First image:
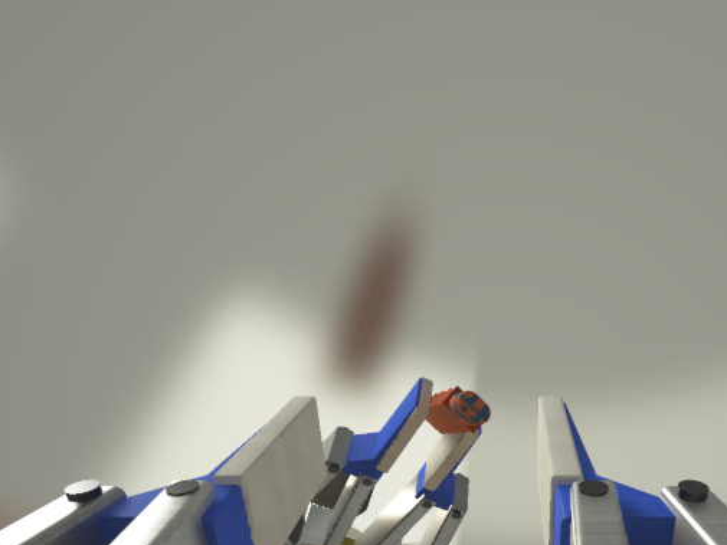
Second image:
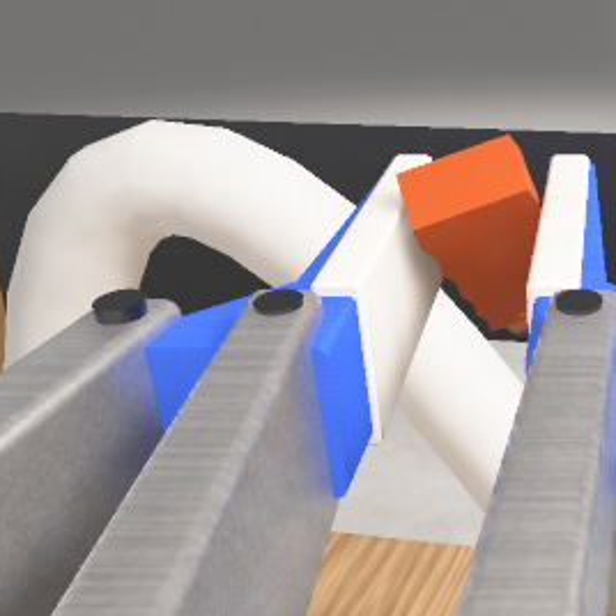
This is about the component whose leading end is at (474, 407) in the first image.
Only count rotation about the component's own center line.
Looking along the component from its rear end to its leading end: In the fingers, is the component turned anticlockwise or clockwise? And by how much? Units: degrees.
anticlockwise, 20°
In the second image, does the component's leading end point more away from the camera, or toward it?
away
